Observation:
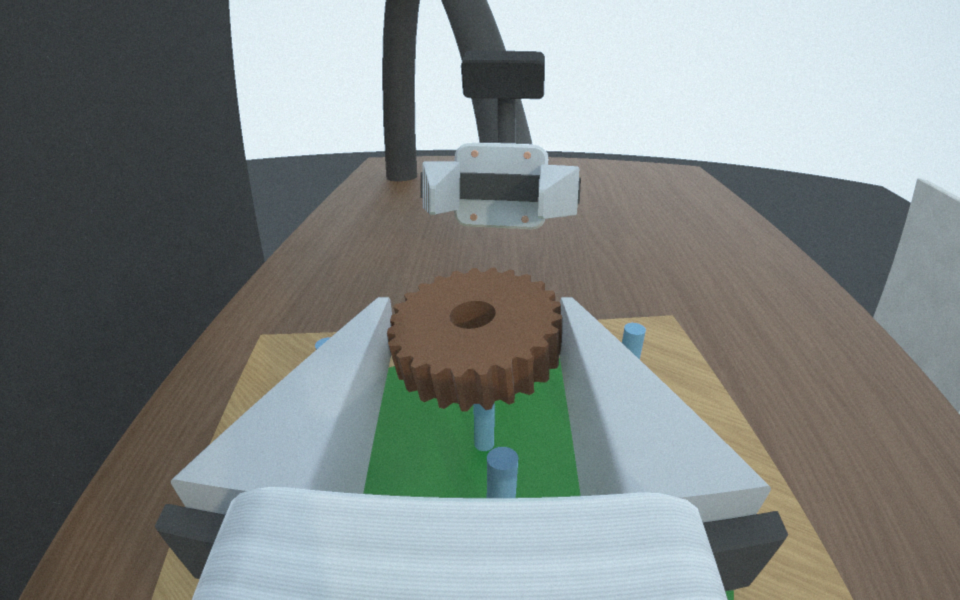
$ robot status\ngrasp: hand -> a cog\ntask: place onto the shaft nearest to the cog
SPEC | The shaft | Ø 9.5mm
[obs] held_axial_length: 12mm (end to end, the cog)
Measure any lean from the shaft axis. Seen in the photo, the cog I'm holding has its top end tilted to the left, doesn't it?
Yes

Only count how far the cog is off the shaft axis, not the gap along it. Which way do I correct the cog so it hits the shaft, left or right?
right

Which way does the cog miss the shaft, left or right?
left

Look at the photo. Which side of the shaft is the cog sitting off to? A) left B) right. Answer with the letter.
A

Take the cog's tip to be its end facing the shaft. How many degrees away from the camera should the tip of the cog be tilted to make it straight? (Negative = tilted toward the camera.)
-4.9°

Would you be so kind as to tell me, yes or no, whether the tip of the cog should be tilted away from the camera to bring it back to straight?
No

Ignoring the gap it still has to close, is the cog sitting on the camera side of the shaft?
No
